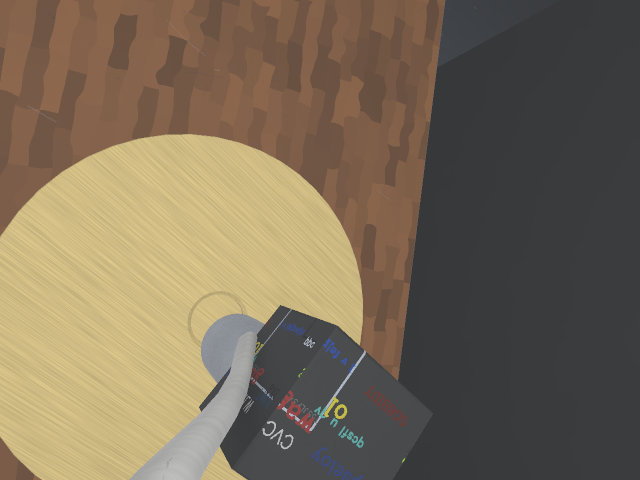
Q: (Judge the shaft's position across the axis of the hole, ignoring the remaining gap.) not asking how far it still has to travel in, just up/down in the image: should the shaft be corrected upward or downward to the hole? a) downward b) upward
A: b
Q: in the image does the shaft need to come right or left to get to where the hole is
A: right
